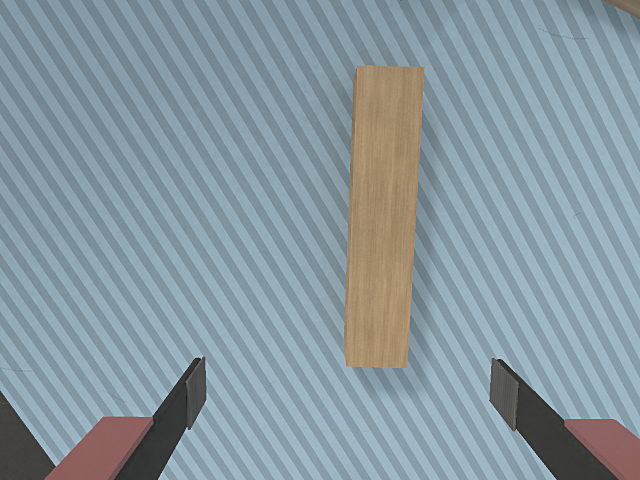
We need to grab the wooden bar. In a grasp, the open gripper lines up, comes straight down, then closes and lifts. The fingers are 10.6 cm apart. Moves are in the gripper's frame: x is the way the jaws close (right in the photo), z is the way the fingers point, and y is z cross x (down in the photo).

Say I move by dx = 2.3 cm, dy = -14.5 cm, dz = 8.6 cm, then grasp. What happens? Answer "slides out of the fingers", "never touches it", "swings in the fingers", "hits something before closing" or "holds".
never touches it
